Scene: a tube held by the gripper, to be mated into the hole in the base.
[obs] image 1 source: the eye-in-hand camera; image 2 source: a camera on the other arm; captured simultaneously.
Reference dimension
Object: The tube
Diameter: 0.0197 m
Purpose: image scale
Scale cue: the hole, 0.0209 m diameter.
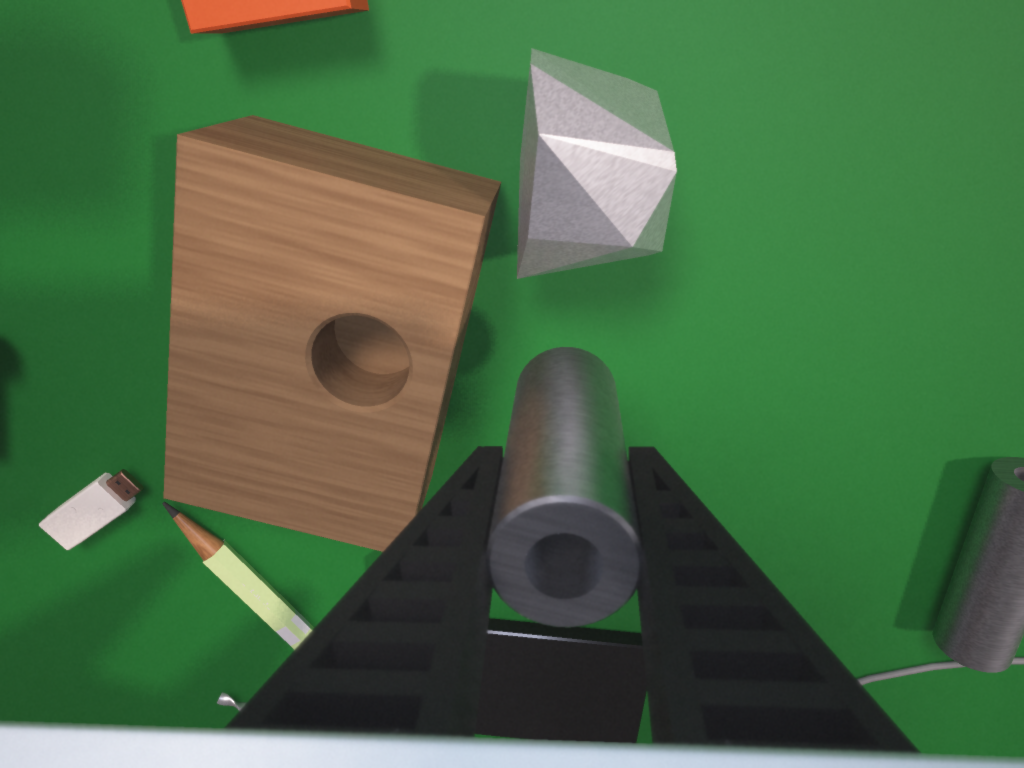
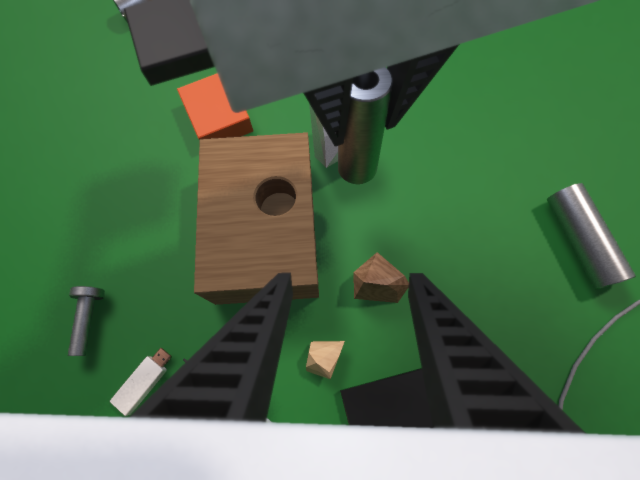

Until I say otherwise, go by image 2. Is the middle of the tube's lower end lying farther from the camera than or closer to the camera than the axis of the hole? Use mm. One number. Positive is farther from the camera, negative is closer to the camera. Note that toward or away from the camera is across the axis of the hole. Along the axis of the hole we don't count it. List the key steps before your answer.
Image 2: tip at (357, 167), hole at (275, 196)
Image 1: tip at (565, 394), hole at (359, 364)
Let g be the gap along the axis, d the offset away from image 2's camera, and s the offset to the right in image 2
s ≈ 42.3 mm
In image 2 it looks 2.4 mm out along the axis: 0.44 g + 0.87 d - 0.22 s = 2.4
In image 1 it looks -16.4 mm out along the axis: 0.48 g - 0.82 d - 0.3 s = -16.4
Solving: g = 8.2 mm, d = 9.3 mm
Answer: +9.3
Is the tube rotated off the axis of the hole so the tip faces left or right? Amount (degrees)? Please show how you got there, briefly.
Tip at (357, 167)
50 mm back along its center line: (364, 93)
If it were straight, that would be at (367, 100)
The difference has a component of 2.2 px left
At about 2.66 px/mm, that's 2.2 / 2.66 = 0.8 mm
Its back end leans asin(0.8 / 50) = 1° that way, so its tip points right
Answer: 1° right
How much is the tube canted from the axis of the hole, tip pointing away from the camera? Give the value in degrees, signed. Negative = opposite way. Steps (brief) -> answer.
If it were straight, the tube would be seen about 30° from end-on
It's seen about 33° from end-on
Its back end leans 33 - 30 = 3° farther from the camera, so its tip points closer to the camera
Answer: -3
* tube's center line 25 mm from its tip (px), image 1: (565, 451)
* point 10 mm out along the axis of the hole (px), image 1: (345, 384)
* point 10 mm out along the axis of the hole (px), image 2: (272, 187)
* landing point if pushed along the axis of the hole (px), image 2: (356, 174)
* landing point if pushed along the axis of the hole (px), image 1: (566, 377)
